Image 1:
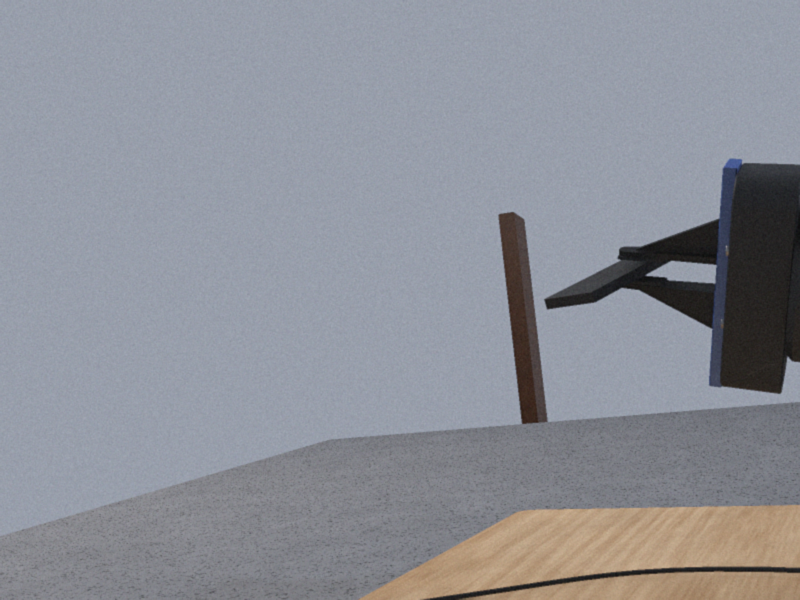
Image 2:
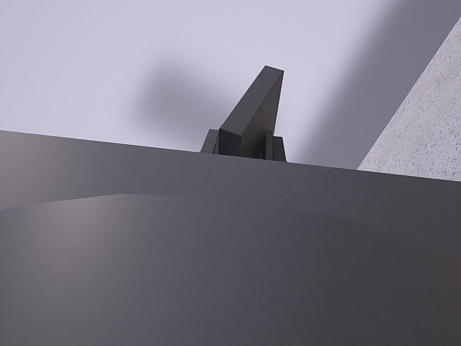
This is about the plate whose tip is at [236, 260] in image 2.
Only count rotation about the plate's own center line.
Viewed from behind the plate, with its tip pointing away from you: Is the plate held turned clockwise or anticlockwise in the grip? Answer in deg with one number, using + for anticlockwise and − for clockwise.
-19
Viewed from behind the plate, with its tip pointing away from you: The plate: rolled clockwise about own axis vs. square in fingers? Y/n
yes
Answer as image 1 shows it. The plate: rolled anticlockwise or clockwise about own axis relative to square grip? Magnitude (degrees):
anticlockwise, 19 degrees
